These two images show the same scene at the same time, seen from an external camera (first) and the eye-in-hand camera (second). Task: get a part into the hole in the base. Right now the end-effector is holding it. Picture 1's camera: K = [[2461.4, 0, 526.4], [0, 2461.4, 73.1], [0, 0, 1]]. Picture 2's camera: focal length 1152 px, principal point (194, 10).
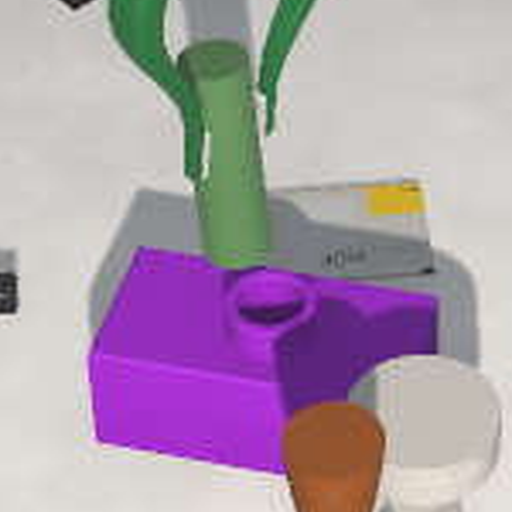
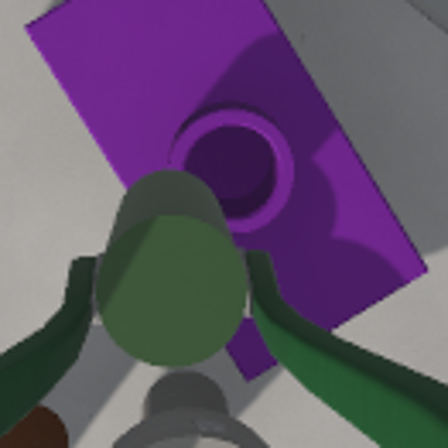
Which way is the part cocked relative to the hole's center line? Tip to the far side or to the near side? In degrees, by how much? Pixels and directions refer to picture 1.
Near side, 4°
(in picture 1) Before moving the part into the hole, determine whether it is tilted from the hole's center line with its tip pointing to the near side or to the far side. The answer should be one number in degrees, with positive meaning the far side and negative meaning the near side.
-4
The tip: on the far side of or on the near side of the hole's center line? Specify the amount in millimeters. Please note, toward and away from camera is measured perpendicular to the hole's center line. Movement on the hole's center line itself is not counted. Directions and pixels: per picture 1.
Near side, 10.6 mm
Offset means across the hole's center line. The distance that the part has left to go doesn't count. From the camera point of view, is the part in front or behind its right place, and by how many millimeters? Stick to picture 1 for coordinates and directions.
In front, 10.6 mm
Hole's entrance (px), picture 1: (270, 299)
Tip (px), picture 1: (238, 247)
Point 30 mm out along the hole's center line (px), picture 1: (267, 220)
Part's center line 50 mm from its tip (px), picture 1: (217, 96)
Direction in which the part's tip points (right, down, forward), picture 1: [0.04, 0.82, 0.57]
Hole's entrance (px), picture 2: (232, 171)
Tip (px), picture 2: (169, 222)
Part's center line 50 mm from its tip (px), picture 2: (171, 274)
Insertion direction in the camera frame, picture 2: [-0.03, -0.06, 1.00]
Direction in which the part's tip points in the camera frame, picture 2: [-0.03, 0.05, 1.00]
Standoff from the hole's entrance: 30.5 mm
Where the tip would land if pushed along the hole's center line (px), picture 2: (168, 186)
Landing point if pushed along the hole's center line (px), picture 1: (242, 328)
